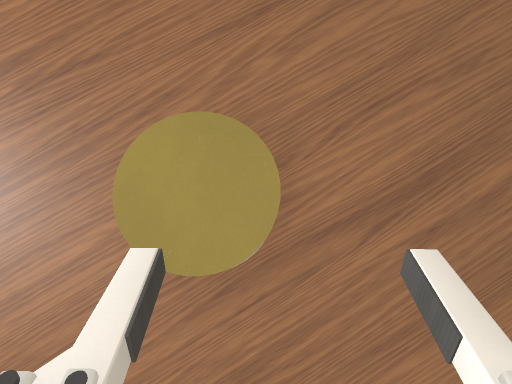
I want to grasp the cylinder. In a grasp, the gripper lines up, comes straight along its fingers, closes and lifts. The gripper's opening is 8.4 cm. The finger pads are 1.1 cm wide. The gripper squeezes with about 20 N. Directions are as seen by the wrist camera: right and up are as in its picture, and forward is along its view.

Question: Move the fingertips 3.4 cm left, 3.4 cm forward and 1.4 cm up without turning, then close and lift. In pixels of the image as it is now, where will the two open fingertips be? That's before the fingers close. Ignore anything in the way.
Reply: (109, 213) and (295, 214)

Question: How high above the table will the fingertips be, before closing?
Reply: 3.9 cm

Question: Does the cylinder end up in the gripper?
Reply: Yes

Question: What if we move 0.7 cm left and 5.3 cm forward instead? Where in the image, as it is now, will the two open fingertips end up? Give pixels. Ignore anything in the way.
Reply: (179, 239) and (344, 240)

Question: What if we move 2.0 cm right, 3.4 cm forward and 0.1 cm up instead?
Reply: (228, 243) and (415, 244)
